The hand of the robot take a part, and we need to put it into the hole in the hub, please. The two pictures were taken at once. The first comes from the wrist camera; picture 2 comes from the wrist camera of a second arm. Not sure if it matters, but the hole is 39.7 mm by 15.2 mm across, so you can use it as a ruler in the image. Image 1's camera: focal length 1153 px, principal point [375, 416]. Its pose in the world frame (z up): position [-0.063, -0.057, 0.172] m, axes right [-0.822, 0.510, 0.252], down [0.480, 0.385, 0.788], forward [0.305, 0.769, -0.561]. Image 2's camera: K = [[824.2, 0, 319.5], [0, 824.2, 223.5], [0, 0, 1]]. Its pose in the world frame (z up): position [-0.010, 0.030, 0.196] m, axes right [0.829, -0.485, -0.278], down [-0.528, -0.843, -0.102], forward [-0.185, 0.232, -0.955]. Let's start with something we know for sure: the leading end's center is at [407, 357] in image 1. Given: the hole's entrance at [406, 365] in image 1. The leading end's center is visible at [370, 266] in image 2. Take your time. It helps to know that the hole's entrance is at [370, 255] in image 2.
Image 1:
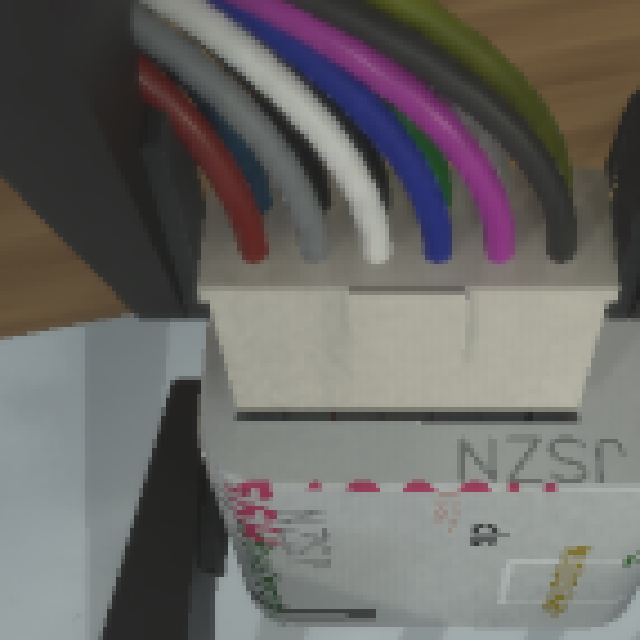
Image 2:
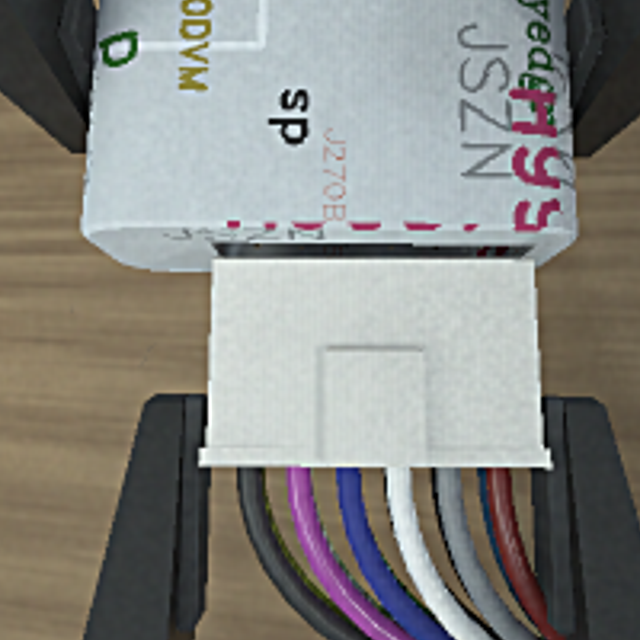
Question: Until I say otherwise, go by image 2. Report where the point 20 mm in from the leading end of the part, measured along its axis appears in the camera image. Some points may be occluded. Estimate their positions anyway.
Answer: [371, 424]
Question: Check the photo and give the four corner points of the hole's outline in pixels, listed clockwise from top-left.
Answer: [209, 242], [537, 245], [509, 266], [225, 263]
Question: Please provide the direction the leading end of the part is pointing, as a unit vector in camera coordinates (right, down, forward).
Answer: [0.01, -0.98, 0.22]
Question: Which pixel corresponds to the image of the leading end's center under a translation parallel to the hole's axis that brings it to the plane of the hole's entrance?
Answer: [370, 255]
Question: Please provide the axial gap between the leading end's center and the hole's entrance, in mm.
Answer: 2 mm
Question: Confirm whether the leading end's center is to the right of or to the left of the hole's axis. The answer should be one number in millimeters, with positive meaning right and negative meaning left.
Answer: 0
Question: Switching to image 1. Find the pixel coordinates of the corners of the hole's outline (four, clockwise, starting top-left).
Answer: [244, 311], [570, 312], [579, 422], [235, 420]
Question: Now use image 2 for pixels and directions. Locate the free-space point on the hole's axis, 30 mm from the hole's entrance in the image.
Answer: [370, 495]
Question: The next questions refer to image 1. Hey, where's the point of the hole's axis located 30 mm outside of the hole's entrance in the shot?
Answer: [409, 203]
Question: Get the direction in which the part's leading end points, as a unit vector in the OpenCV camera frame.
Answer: [0.02, 0.48, 0.88]
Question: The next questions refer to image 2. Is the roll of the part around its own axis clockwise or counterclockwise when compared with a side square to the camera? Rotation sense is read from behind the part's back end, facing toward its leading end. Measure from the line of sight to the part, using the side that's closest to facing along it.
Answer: clockwise
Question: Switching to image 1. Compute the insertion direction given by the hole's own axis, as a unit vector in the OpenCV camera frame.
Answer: [0.02, 0.48, 0.88]
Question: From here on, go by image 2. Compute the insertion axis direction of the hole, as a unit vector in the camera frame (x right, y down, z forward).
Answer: [0.01, -0.98, 0.22]
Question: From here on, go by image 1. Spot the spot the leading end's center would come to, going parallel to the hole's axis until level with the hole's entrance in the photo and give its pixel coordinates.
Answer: [406, 363]
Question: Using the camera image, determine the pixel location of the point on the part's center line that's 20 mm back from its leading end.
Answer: [407, 254]
